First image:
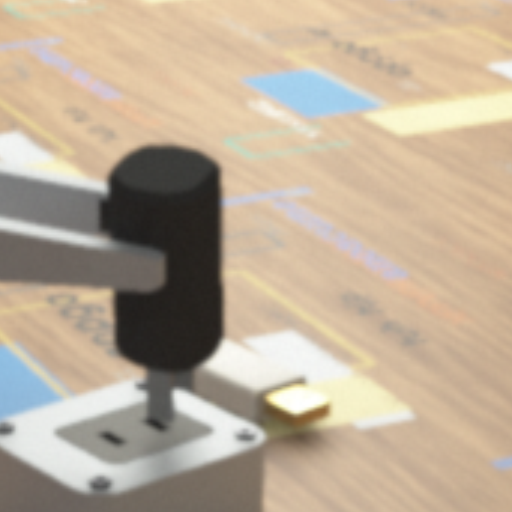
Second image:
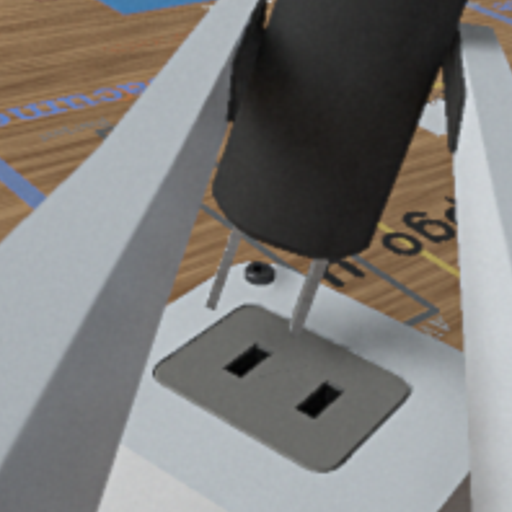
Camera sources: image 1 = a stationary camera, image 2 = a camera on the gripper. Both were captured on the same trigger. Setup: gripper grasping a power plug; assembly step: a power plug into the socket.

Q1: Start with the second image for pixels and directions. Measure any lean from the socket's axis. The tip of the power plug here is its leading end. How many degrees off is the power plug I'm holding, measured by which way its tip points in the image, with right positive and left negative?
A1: -12.1°
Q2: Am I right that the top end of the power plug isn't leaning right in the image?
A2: No
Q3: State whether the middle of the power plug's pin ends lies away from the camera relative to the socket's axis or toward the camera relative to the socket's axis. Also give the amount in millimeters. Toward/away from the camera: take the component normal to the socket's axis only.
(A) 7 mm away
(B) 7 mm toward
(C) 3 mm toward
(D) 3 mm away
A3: A
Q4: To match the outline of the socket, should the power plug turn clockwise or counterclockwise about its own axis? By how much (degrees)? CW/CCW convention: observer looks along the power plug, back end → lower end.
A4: 29.5 degrees clockwise
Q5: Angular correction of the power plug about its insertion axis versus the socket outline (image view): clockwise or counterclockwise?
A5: clockwise
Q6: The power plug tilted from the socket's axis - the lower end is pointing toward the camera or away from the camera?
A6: toward
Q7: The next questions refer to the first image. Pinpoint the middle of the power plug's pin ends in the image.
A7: x=171, y=405
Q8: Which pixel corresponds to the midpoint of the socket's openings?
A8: x=134, y=431
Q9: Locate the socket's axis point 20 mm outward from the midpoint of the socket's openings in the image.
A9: x=133, y=351
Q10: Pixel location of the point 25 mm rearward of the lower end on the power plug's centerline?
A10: x=168, y=316
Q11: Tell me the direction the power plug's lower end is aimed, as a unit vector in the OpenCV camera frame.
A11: [0.05, 0.82, 0.57]
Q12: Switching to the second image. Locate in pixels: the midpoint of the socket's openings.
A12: x=284, y=379
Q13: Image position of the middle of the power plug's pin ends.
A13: x=254, y=312
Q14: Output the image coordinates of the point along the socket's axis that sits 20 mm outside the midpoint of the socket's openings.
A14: x=299, y=258
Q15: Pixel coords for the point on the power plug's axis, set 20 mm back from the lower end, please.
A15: x=297, y=196
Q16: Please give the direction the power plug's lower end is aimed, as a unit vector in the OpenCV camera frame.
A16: [-0.33, 0.90, 0.28]
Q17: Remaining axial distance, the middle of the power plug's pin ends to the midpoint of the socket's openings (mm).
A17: 5 mm
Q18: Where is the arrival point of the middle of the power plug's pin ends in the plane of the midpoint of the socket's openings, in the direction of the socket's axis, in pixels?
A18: x=250, y=343
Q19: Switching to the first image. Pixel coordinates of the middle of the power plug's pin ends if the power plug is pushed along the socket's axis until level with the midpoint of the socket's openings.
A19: x=171, y=426
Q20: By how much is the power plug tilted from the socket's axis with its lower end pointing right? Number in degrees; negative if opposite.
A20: 1.5
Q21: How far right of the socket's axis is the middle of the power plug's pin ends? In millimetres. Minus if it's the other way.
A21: 9
